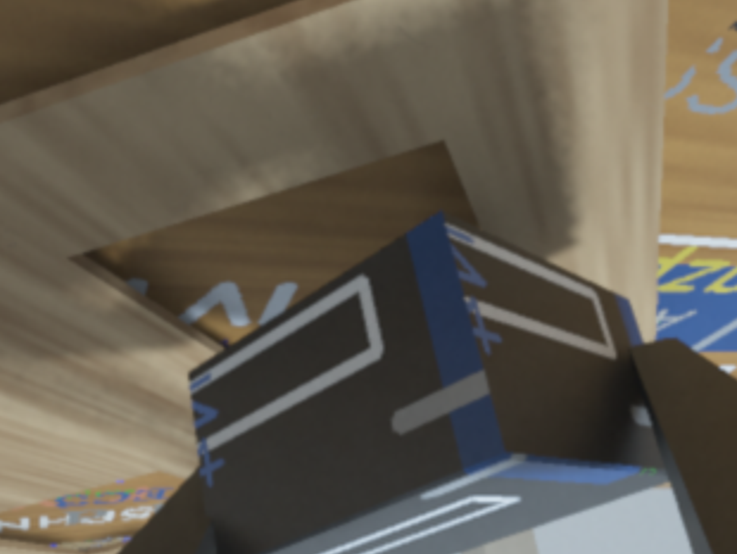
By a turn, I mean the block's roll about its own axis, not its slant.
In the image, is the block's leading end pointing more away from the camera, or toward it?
away

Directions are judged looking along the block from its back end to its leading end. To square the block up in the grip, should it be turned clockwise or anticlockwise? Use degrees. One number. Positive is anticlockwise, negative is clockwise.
-25

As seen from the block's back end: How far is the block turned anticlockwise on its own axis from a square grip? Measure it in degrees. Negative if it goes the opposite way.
25
